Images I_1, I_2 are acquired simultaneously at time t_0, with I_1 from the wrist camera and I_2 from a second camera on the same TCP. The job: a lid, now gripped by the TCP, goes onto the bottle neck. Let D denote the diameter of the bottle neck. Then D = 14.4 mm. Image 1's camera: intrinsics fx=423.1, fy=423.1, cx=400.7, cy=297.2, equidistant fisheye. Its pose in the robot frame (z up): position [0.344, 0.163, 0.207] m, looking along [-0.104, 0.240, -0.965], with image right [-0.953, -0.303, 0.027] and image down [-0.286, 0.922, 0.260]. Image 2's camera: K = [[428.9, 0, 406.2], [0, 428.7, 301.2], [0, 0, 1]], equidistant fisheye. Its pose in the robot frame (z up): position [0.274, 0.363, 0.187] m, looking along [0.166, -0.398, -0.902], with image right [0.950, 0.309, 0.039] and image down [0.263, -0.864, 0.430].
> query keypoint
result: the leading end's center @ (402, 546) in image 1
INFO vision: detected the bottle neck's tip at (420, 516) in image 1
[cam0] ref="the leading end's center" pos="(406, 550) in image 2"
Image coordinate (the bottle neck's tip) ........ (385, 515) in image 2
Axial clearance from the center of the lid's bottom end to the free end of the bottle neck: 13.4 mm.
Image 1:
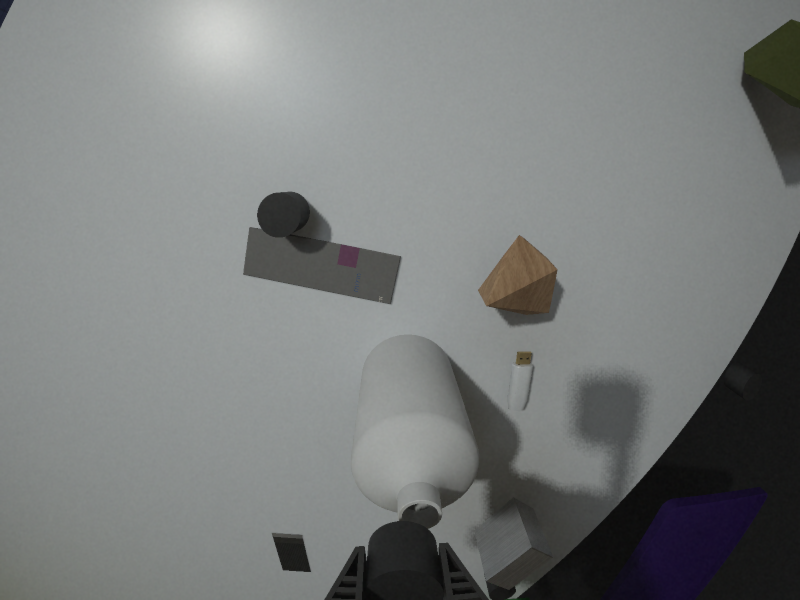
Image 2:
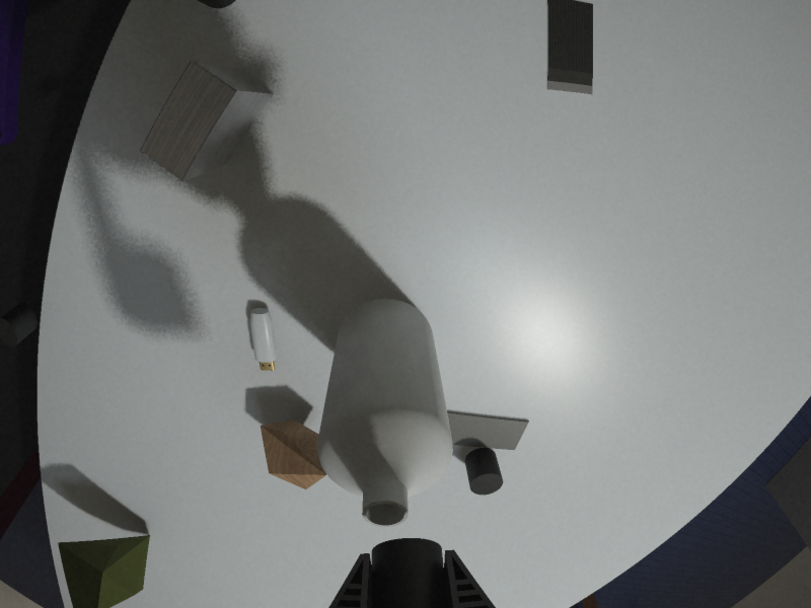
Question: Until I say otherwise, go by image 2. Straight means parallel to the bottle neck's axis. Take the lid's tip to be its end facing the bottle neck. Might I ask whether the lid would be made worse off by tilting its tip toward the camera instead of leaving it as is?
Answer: Yes
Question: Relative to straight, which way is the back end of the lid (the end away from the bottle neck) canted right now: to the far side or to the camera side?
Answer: Far side
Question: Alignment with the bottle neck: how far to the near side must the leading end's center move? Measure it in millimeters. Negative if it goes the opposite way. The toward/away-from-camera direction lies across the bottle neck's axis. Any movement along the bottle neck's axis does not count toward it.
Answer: 0.1
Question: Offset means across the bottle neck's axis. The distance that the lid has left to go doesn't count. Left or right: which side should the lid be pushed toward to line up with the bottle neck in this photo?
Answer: left
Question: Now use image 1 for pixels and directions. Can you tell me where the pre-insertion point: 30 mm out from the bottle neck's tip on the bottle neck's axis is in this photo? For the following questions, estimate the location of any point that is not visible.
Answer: (427, 589)
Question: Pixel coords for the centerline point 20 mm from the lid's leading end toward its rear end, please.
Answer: (403, 591)
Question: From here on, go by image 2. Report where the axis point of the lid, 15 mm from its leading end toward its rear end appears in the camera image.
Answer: (409, 597)
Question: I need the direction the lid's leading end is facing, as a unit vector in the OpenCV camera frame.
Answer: [-0.05, -0.59, 0.81]
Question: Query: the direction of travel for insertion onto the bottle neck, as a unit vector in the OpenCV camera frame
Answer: [-0.04, -0.43, 0.90]
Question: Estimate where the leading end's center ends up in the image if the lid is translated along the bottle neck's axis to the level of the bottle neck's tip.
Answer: (405, 514)
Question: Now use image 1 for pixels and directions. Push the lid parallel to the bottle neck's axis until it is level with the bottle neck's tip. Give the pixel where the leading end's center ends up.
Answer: (401, 516)
